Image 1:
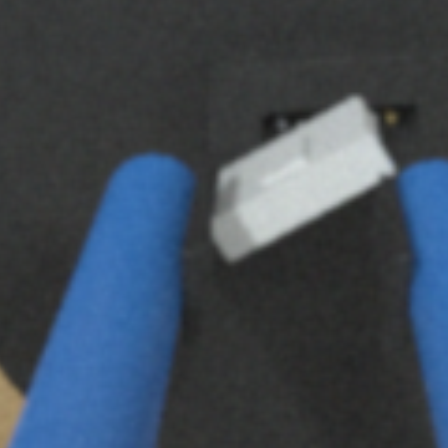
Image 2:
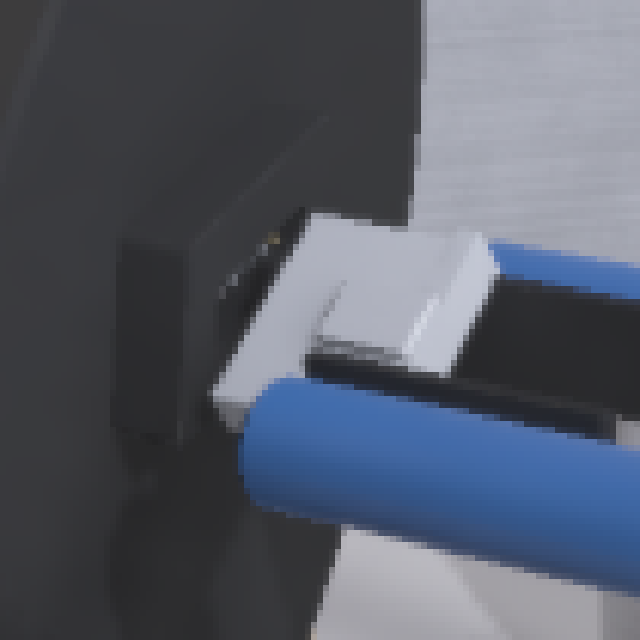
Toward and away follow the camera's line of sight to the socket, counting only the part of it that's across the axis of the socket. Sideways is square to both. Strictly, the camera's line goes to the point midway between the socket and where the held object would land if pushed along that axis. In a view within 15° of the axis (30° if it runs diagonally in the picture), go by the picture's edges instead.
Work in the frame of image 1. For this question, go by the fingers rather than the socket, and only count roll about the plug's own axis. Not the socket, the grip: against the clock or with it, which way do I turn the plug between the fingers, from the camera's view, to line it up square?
with
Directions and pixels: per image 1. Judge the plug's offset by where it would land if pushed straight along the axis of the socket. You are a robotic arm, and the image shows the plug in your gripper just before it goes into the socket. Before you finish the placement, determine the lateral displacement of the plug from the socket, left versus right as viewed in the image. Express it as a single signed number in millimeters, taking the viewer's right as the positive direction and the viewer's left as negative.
-6.2 mm
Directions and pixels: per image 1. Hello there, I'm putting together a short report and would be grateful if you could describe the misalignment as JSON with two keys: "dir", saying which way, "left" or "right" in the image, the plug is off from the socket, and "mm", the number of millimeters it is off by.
{"dir": "left", "mm": 6.2}
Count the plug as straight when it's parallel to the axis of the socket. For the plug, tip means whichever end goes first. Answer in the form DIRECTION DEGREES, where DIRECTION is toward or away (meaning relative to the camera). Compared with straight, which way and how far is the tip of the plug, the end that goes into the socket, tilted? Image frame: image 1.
away 13
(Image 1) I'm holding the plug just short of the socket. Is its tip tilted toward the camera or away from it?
Away from the camera.
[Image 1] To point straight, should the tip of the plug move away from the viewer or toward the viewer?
toward
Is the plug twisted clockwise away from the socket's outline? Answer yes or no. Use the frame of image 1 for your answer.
No
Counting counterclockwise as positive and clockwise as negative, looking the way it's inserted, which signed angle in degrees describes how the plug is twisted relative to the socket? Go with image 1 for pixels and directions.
32°
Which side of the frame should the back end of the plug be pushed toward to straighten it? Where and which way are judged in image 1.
Right
